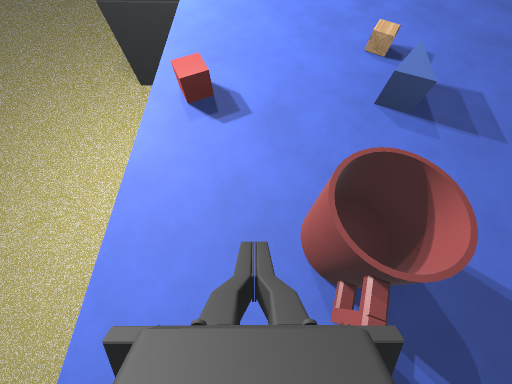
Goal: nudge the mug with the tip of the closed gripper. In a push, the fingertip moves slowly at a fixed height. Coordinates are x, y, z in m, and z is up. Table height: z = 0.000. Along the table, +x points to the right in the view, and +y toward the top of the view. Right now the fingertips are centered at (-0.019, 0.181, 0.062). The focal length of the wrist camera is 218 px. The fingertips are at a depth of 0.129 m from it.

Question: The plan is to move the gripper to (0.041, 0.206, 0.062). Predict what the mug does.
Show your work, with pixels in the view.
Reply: The push goes from (254, 252) to (347, 211).
In the view, it goes mostly right.
The center of mass is at (361, 236). Projected to the push's height, it's at (380, 225).
The push's line passes above the center of mass.
Pushing right, above the center of mass, turns it clockwise.
Answer: It slides, and turns clockwise by about 15° (seen from above).
